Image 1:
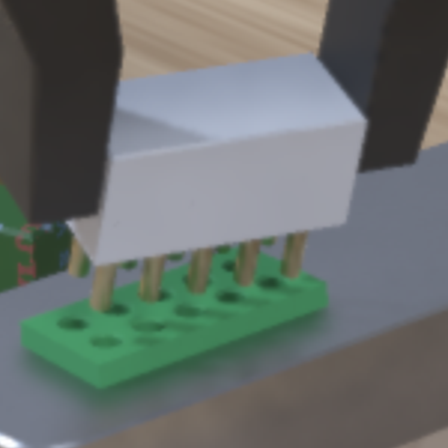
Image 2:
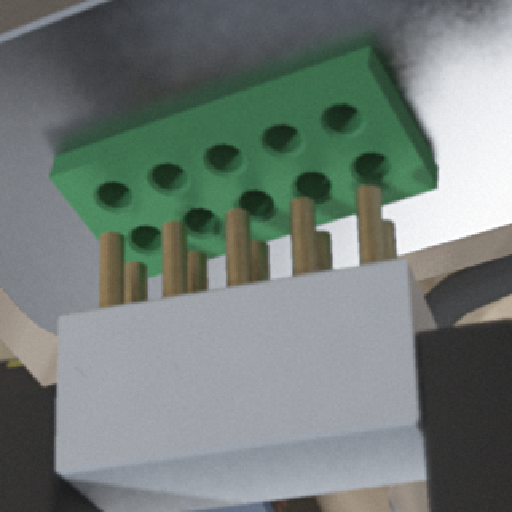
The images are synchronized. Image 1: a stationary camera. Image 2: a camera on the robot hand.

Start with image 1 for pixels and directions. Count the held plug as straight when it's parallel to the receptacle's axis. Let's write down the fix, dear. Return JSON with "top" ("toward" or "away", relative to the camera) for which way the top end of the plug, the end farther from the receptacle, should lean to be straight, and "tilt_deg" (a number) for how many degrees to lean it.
{"top": "away", "tilt_deg": 15}

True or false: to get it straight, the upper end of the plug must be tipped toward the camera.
False

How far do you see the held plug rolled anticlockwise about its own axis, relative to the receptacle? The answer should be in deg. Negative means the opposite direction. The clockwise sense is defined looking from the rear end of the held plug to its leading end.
-12

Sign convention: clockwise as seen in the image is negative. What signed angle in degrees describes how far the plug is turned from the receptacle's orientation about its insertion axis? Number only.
-12

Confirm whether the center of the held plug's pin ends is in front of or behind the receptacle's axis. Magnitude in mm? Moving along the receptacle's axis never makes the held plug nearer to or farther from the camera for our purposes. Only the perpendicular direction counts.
In front, 1.3 mm

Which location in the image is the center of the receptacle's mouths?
[174, 301]

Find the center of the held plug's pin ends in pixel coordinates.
[184, 271]

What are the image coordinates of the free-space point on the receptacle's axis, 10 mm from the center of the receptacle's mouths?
[169, 206]

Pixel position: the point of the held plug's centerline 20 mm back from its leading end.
[215, 105]

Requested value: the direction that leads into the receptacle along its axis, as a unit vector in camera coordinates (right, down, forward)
[0.07, 0.97, 0.25]

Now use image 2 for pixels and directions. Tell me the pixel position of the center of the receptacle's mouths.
[240, 183]

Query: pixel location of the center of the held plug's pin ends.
[247, 231]

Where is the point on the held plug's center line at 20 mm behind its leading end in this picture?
[255, 471]

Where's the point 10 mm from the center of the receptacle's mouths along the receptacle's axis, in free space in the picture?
[224, 273]

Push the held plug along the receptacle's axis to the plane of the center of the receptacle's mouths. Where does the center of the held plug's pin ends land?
[253, 198]

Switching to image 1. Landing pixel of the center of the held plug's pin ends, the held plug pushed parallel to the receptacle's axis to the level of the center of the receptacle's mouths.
[186, 307]

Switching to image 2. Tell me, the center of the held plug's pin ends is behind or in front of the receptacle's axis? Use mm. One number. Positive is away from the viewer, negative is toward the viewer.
1.4
